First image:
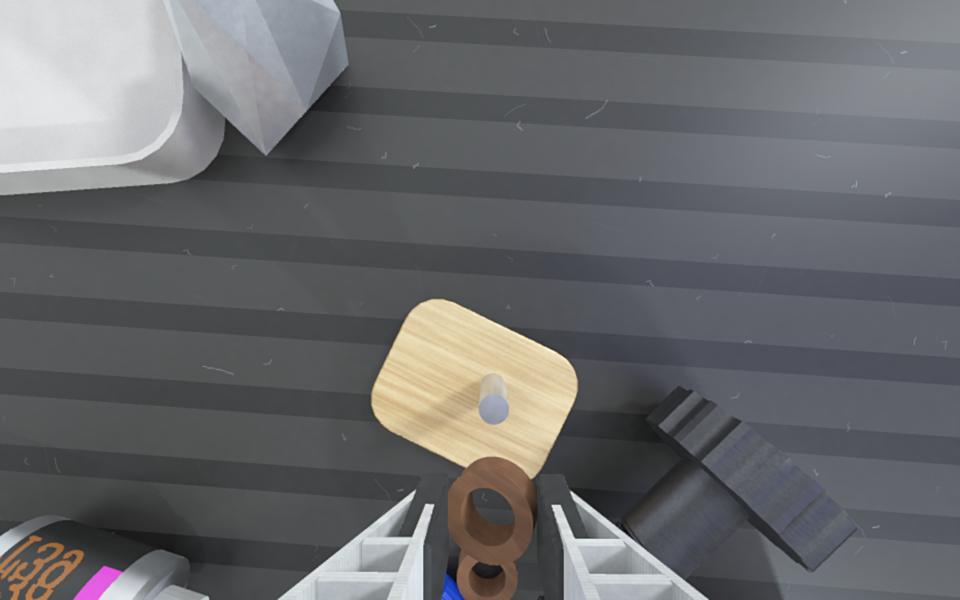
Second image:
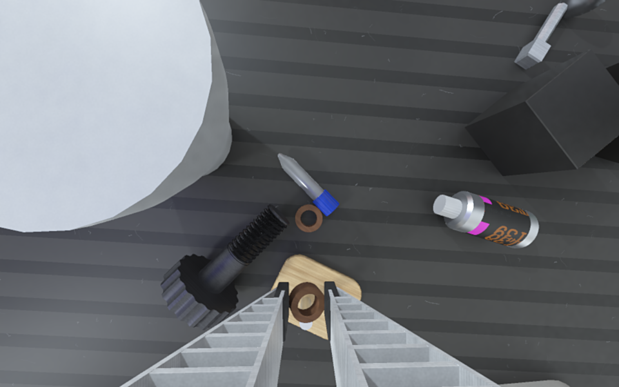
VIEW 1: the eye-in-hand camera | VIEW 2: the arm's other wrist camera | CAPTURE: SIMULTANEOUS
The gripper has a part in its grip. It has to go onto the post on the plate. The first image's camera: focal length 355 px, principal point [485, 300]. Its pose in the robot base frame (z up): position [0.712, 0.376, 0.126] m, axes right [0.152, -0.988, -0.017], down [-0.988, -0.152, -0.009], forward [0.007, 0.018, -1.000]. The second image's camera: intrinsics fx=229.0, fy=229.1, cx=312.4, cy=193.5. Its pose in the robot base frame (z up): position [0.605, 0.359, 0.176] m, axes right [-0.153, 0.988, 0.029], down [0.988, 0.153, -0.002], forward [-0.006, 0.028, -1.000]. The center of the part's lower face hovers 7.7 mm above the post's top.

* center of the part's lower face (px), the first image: [497, 498]
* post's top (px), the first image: [493, 409]
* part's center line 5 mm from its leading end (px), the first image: [491, 509]
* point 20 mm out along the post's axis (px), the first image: [494, 438]
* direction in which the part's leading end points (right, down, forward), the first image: [0.30, 0.03, 0.95]
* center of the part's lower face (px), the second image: [304, 298]
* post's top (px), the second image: [305, 323]
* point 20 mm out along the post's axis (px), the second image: [305, 344]
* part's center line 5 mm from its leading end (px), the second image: [307, 302]
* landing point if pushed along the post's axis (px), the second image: [304, 293]
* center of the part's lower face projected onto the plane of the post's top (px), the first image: [496, 482]
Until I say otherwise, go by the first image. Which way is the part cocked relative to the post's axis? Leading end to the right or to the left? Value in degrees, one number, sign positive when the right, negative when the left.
17
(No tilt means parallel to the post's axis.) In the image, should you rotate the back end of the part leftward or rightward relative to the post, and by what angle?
Rightward, 17°
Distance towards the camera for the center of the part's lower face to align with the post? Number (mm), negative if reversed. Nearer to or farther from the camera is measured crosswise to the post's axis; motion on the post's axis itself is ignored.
19.0
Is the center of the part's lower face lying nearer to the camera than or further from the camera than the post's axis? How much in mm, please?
further, 19.0 mm
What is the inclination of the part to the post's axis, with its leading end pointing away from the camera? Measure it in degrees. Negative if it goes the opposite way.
2
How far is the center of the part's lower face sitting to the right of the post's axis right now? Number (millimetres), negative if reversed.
0.2
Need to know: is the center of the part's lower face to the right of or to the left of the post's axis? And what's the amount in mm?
right, 0.2 mm
